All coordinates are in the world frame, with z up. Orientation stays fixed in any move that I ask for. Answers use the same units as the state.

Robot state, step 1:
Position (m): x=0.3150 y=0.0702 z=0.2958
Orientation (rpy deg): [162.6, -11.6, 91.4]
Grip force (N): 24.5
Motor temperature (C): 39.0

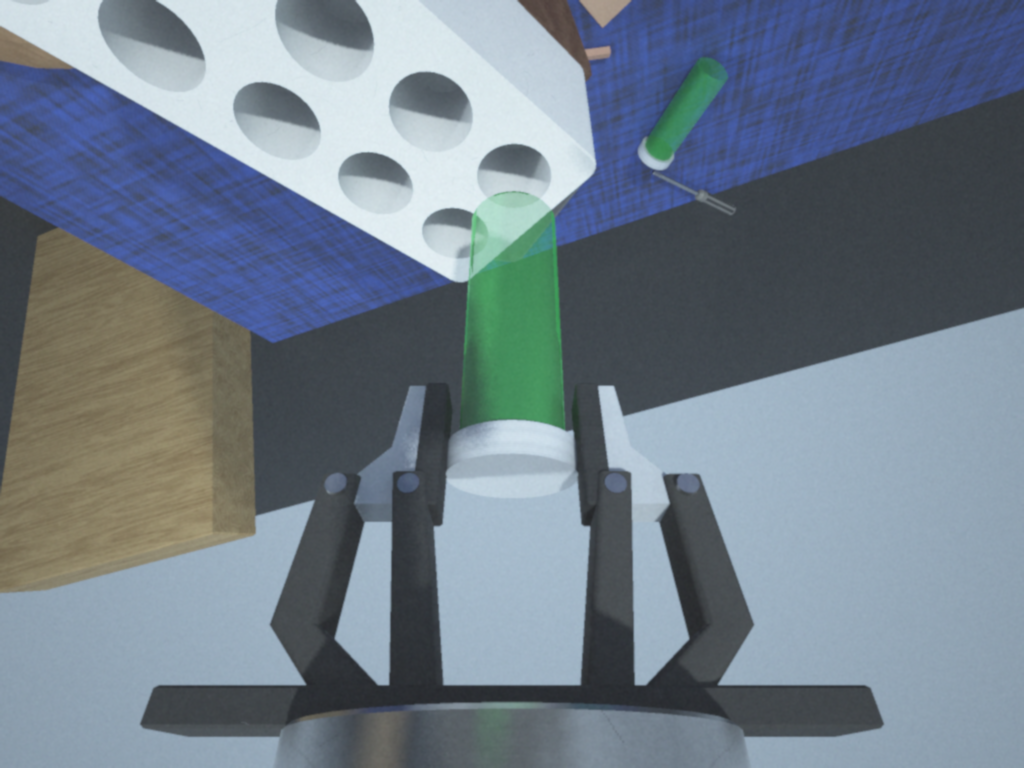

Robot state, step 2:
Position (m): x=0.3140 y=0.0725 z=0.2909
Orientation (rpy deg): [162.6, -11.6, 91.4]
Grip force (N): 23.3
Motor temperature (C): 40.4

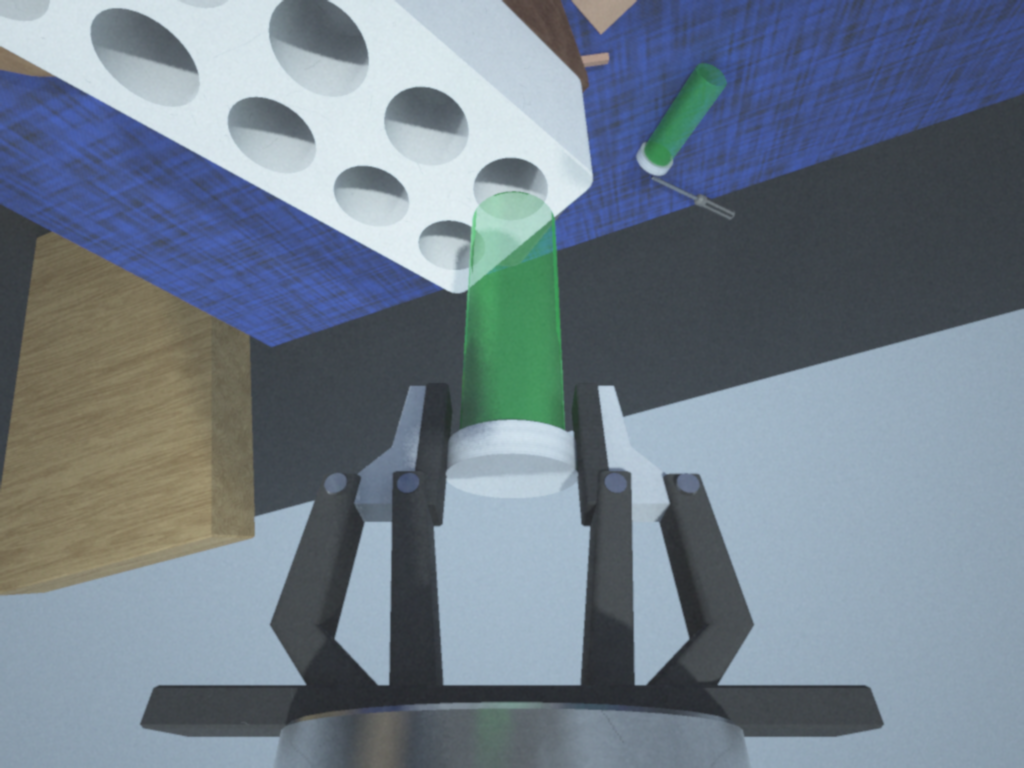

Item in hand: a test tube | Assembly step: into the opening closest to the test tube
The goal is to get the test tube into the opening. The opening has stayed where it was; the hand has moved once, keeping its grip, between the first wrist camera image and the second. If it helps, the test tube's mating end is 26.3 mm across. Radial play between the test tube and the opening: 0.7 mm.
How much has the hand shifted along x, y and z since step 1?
x=-0.0010 y=0.0023 z=-0.0049

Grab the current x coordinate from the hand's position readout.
0.3140

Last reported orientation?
[162.6, -11.6, 91.4]

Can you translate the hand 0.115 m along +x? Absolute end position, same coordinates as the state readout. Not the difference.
x=0.4290 y=0.0725 z=0.2909
